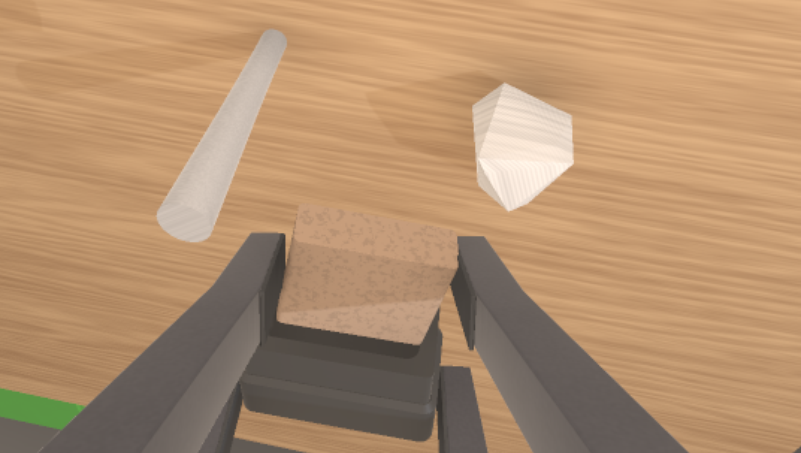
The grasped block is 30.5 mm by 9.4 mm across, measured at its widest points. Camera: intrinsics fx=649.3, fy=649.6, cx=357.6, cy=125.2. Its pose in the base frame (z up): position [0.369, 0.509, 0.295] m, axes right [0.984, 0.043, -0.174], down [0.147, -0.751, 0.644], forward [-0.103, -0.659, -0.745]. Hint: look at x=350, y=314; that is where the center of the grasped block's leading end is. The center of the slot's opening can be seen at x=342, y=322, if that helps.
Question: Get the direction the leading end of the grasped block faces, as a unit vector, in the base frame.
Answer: [-0.15, -0.99, 0.05]
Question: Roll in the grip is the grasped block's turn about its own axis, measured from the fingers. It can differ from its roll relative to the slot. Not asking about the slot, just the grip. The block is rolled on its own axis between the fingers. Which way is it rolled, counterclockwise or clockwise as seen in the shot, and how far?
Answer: Clockwise, 2°
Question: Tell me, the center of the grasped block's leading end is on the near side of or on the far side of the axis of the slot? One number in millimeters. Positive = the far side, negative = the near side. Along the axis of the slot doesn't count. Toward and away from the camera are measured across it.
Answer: -0.2
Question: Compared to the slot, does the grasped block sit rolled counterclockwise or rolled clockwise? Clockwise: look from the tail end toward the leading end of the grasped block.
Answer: Counterclockwise
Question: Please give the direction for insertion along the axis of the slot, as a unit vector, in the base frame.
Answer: [0.04, -1.00, 0.05]
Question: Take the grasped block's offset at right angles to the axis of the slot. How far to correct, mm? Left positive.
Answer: 1.7 mm
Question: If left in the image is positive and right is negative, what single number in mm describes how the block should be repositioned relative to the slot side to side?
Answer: +1.7 mm
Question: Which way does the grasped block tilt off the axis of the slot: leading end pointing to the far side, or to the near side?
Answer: Far side
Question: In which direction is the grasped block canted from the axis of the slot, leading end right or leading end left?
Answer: Left
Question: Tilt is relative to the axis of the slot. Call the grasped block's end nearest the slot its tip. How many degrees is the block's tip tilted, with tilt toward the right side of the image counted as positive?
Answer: -11°
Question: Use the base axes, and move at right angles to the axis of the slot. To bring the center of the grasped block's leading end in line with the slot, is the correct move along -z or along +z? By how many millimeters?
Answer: 0.1 mm +z
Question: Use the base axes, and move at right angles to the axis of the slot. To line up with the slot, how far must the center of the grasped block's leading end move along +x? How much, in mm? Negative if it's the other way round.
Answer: -1.7
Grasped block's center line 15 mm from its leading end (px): x=366, y=270
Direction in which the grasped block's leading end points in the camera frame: [-0.20, 0.75, 0.63]
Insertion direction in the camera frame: [-0.01, 0.79, 0.62]
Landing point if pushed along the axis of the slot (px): x=350, y=323
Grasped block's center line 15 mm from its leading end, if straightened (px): x=351, y=266
